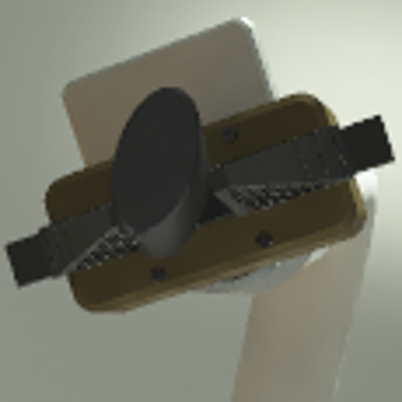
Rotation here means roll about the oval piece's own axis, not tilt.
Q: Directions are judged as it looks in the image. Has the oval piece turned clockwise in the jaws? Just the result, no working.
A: yes
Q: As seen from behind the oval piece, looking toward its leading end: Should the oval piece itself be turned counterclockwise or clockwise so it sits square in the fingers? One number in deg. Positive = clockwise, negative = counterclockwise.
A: +30
